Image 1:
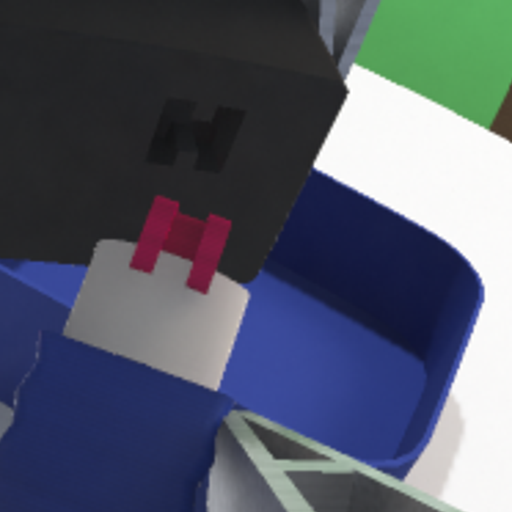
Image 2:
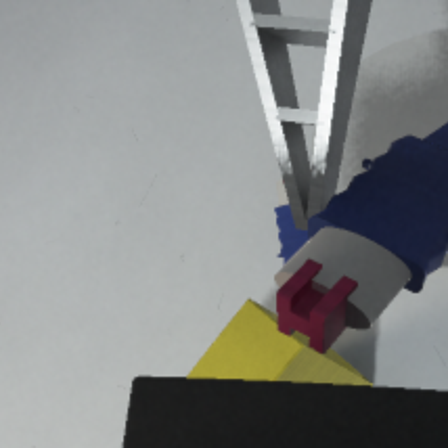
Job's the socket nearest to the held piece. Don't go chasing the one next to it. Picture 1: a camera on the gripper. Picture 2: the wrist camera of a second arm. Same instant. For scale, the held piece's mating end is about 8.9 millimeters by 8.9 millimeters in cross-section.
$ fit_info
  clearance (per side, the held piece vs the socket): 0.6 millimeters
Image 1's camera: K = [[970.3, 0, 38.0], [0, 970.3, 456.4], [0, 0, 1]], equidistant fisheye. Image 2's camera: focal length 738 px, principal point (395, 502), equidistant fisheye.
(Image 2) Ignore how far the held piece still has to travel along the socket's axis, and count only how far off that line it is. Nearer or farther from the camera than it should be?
farther

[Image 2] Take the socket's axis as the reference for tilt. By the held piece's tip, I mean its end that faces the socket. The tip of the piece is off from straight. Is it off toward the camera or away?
toward

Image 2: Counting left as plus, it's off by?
-2.9 mm

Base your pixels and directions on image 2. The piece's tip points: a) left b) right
a

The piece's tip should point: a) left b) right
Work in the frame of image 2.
b

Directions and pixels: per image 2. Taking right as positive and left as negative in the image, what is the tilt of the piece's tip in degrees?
-28°
